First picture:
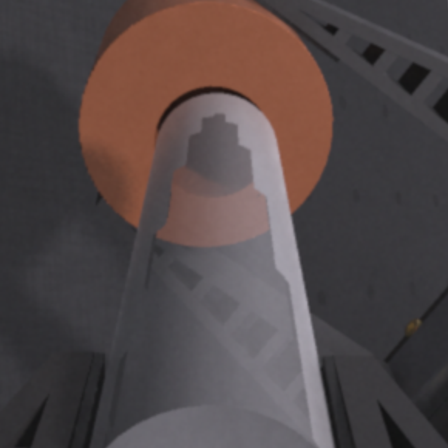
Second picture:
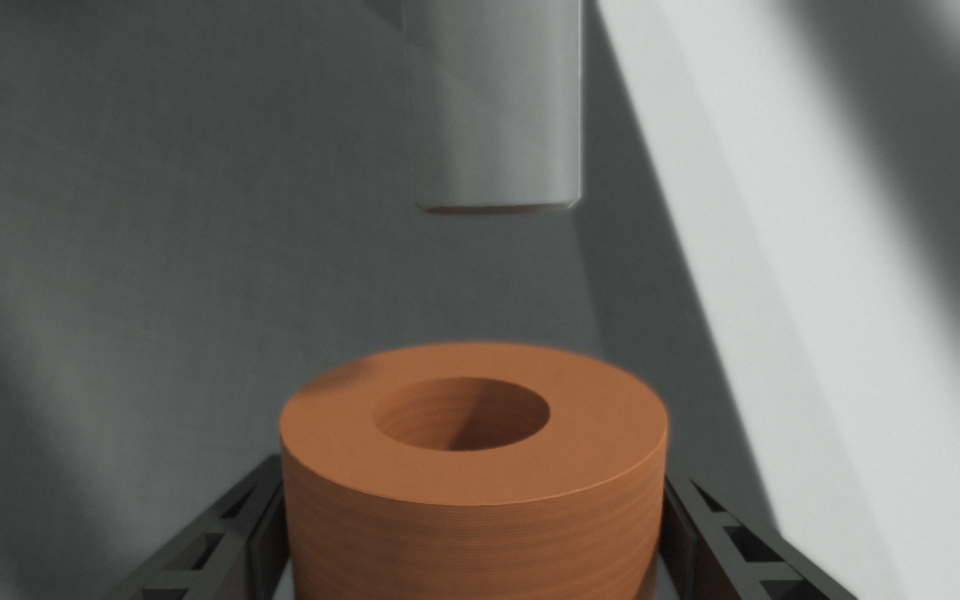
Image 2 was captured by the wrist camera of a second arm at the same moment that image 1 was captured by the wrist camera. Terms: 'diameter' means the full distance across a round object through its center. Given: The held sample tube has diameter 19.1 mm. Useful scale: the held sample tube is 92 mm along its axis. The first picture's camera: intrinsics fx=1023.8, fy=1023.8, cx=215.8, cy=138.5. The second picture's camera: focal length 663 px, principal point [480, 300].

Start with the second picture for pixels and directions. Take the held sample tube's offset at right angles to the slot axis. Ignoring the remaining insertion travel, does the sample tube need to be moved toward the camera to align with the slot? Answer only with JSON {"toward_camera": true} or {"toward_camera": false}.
{"toward_camera": true}
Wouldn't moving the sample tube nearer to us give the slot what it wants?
Yes
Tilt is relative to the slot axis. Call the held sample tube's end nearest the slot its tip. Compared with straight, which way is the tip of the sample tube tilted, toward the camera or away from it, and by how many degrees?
Toward the camera, 2.2°
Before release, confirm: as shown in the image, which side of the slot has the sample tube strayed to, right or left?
Right
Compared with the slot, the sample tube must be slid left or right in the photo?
Left
